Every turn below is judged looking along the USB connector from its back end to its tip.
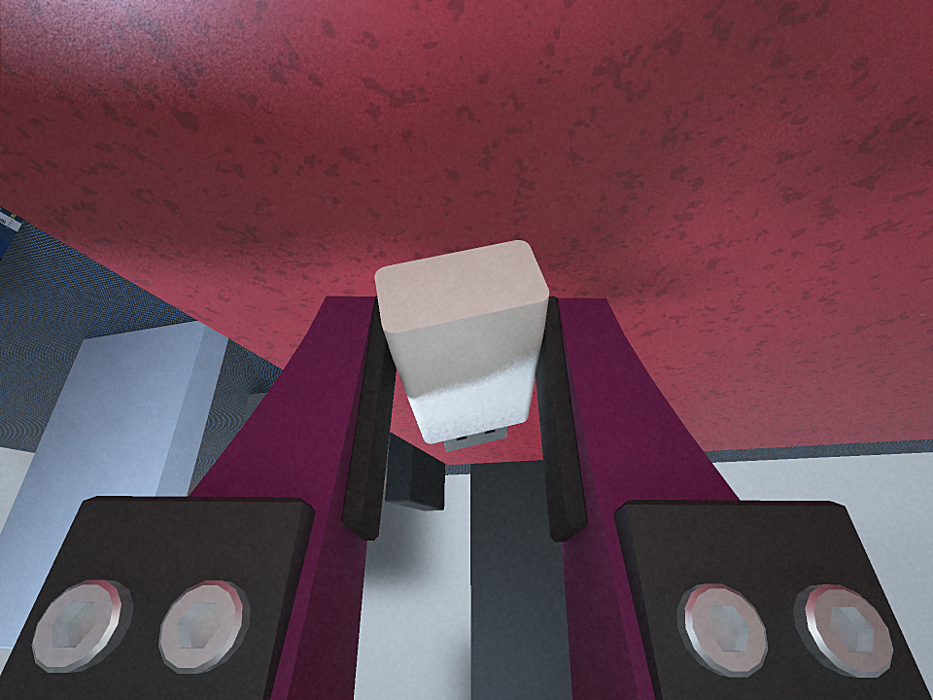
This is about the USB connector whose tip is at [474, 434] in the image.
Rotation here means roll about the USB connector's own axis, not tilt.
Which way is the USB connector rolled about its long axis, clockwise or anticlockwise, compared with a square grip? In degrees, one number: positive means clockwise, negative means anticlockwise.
-13
